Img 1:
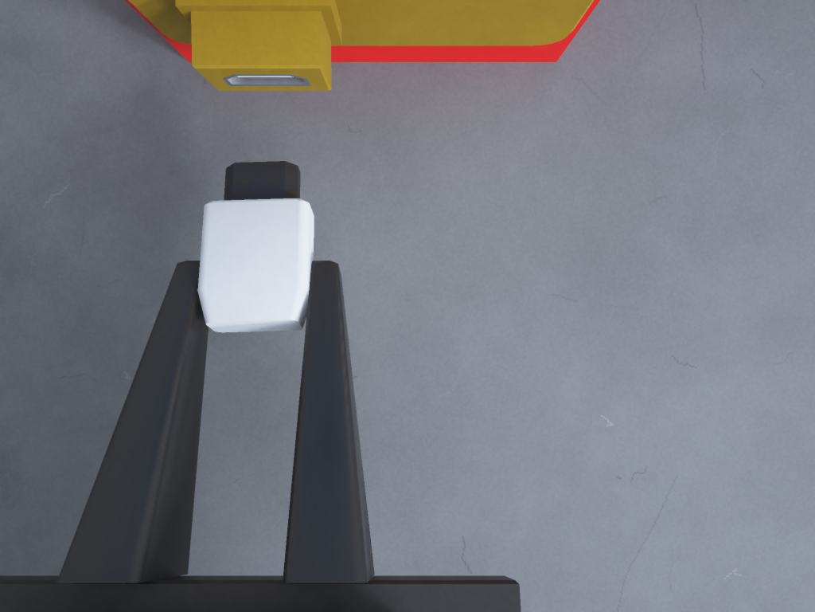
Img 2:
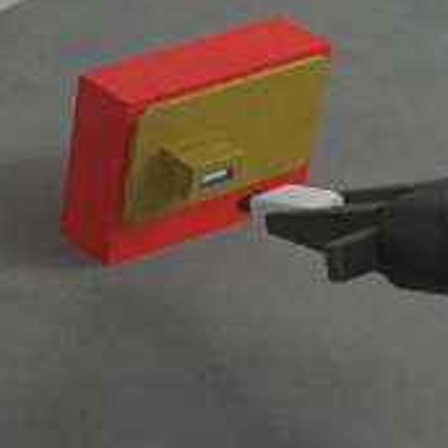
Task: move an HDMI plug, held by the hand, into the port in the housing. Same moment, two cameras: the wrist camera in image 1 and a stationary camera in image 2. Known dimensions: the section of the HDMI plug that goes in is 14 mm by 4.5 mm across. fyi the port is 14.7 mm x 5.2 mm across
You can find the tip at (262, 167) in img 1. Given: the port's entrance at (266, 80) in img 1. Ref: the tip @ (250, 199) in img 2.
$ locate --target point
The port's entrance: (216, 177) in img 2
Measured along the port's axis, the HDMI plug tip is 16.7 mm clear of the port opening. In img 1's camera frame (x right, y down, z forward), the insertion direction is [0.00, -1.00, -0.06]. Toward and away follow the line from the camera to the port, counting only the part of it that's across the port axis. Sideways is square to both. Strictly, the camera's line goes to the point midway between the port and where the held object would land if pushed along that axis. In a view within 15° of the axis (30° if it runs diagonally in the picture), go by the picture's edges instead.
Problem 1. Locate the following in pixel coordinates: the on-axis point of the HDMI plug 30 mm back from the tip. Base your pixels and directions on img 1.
(255, 315)
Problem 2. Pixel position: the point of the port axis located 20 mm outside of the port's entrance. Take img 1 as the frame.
(267, 184)
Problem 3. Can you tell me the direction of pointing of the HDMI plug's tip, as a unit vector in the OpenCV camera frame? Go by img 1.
[-0.03, -0.96, 0.29]
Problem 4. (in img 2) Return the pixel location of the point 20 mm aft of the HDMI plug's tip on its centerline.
(297, 207)
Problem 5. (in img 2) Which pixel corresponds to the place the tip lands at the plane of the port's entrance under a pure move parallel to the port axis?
(214, 177)
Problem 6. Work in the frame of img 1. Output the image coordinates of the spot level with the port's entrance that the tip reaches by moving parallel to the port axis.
(261, 79)
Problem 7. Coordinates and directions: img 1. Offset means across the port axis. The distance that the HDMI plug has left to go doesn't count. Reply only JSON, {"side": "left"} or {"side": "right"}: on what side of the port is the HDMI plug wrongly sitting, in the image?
{"side": "left"}
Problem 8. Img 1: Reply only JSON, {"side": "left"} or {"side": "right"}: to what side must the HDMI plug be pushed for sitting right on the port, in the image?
{"side": "right"}
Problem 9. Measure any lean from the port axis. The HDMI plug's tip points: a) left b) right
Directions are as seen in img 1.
b
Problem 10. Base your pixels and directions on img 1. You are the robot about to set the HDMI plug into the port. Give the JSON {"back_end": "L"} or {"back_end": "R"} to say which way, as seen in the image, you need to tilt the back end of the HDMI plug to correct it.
{"back_end": "R"}
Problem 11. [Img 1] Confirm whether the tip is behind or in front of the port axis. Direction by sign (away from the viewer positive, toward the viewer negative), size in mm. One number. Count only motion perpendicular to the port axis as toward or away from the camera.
0
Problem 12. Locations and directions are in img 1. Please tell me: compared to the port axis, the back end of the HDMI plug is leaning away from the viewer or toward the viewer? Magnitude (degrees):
toward, 20.0°
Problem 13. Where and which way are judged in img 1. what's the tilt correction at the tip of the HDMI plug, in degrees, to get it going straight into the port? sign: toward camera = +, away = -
+20.0°
